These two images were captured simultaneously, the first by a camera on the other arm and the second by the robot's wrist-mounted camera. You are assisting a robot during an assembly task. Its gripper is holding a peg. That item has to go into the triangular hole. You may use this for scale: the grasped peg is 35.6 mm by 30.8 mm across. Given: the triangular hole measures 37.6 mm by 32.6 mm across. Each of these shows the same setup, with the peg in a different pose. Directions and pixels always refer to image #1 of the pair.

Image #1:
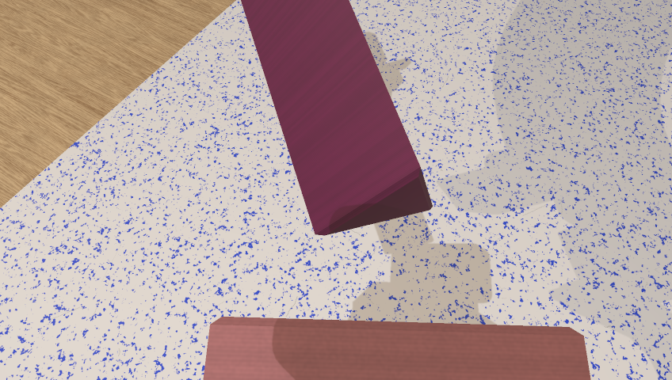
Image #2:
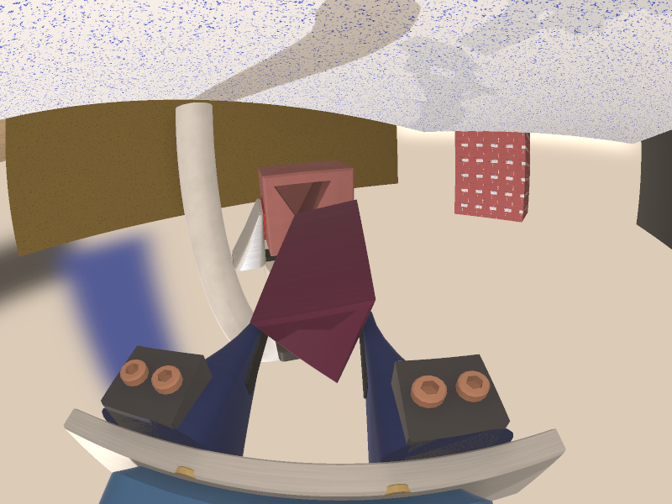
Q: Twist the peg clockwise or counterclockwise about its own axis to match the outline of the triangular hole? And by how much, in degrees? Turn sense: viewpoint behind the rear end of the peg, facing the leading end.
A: 13° clockwise
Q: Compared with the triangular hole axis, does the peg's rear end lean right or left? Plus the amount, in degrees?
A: 20° left
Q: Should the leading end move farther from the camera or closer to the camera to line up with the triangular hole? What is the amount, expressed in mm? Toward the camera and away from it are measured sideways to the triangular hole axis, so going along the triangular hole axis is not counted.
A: 6.1 mm farther
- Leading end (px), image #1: (390, 209)
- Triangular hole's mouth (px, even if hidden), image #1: (354, 333)
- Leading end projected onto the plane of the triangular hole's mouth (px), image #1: (392, 332)
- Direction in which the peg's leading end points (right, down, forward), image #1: [0.31, 0.89, -0.35]

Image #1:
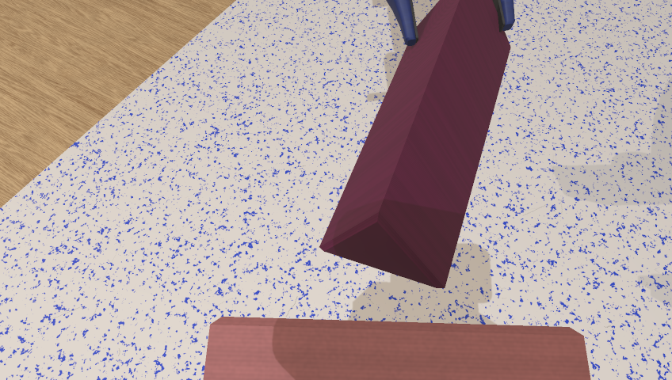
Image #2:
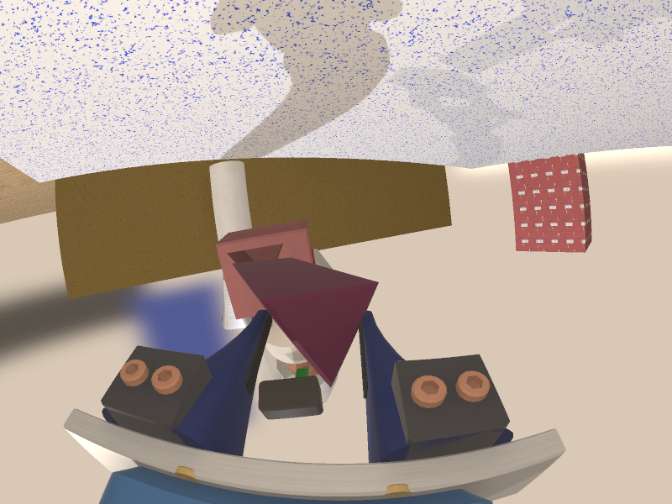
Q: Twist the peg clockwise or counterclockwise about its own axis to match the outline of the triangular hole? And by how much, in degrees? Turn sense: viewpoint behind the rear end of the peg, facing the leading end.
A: 8° counterclockwise
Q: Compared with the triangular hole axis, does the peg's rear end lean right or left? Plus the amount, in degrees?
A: 19° right
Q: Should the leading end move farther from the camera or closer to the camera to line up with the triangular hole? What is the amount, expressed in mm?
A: 2.6 mm farther
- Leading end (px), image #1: (377, 255)
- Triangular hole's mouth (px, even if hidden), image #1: (354, 333)
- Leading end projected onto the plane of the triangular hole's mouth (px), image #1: (378, 333)
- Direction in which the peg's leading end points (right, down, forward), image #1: [-0.36, 0.81, -0.46]

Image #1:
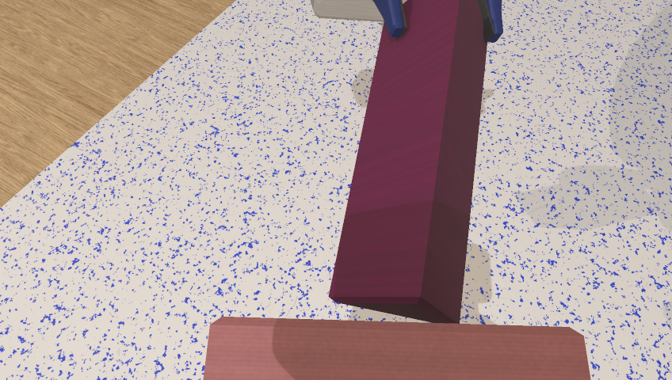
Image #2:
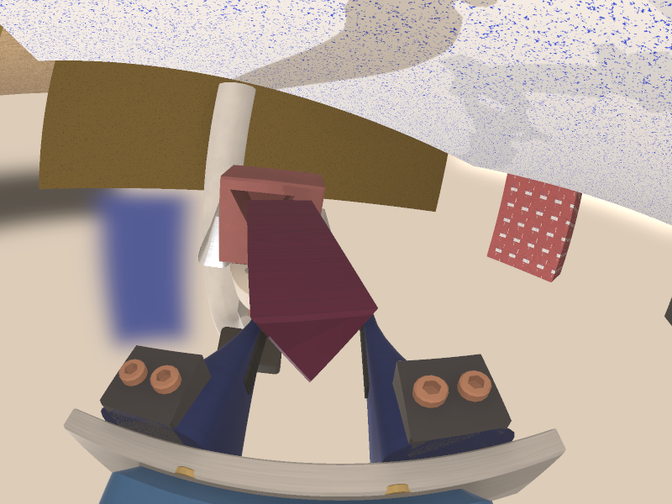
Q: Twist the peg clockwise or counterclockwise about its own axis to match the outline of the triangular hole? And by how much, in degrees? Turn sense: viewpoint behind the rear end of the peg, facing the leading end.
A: 3° clockwise
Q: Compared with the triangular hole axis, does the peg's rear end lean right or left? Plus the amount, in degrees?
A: 10° right
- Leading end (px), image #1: (400, 311)
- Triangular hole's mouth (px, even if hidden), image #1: (354, 333)
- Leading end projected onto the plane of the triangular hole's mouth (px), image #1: (400, 334)
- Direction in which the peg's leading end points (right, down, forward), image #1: [-0.20, 0.92, -0.34]

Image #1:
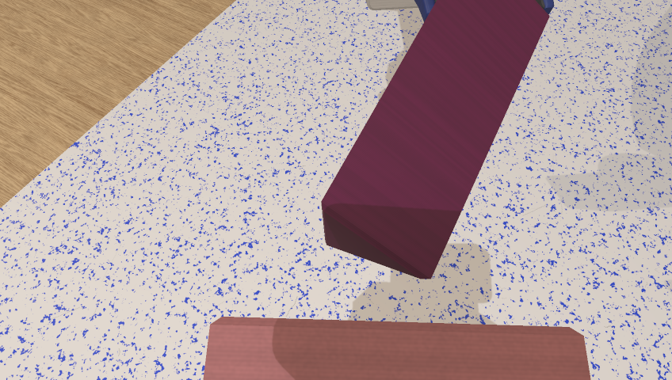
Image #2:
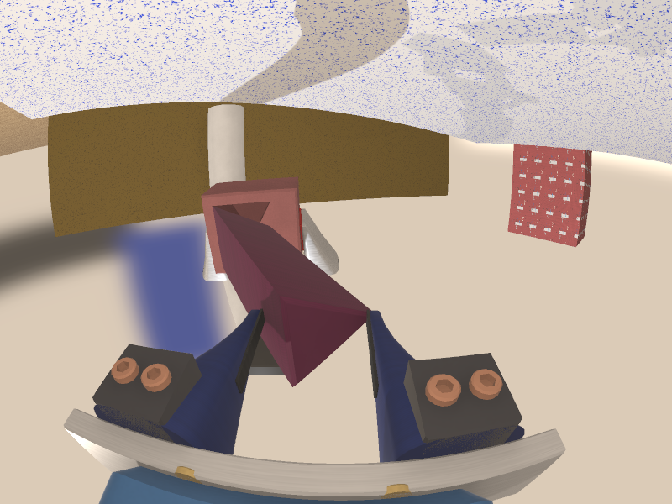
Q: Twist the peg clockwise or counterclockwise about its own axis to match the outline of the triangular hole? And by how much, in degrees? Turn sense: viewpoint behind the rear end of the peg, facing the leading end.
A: 31° counterclockwise
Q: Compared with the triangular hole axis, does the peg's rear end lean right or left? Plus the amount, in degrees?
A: 26° right
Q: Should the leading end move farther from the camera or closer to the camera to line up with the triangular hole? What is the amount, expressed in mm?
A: 0.4 mm closer
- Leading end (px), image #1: (356, 246)
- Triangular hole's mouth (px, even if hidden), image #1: (354, 333)
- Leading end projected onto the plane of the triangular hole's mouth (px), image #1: (354, 333)
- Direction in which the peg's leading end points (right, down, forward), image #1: [-0.47, 0.82, -0.32]

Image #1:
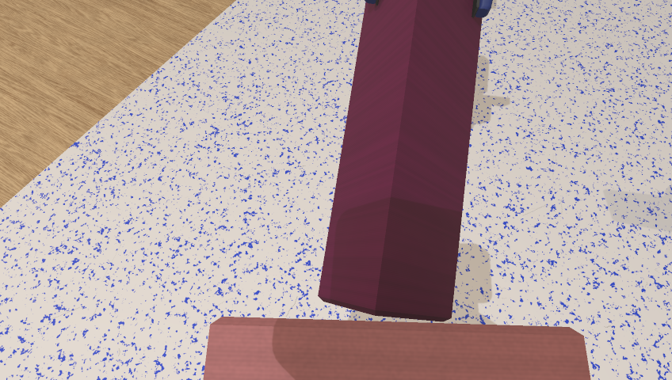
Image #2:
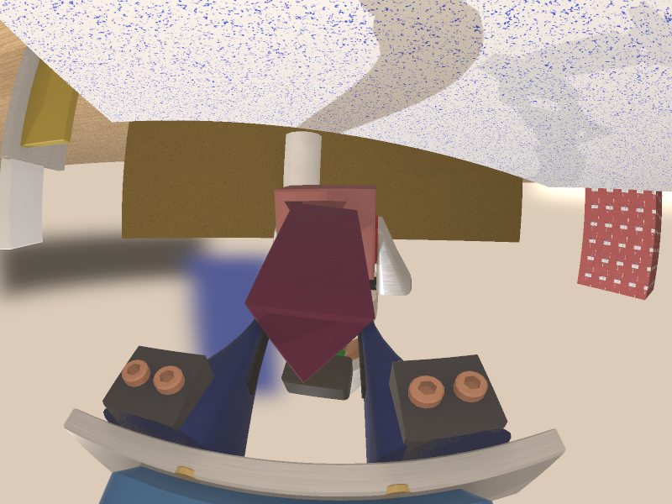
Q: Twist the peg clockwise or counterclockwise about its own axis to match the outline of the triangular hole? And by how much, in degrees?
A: 8° counterclockwise
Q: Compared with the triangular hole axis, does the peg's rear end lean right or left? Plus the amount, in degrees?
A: 8° right
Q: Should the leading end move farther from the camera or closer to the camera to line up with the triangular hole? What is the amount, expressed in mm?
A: 0.7 mm farther
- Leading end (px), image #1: (380, 312)
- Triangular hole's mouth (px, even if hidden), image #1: (354, 333)
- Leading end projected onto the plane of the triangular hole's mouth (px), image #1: (380, 334)
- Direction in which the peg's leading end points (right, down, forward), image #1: [-0.16, 0.97, -0.20]
